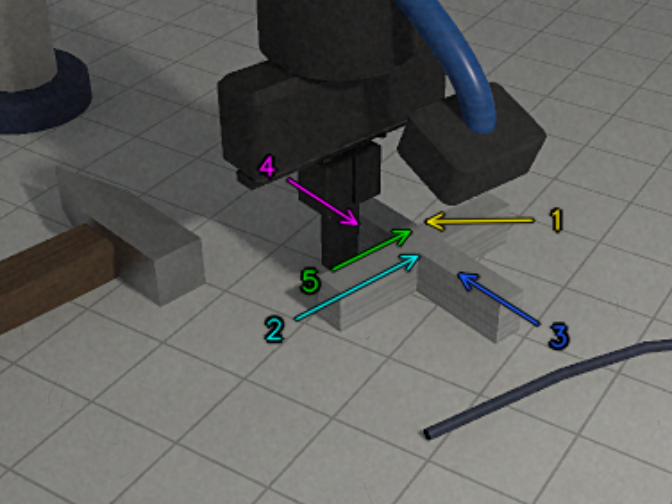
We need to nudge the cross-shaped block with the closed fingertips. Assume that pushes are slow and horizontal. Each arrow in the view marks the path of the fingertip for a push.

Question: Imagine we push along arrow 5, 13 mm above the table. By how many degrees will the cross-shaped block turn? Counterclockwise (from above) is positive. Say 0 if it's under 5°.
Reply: -21
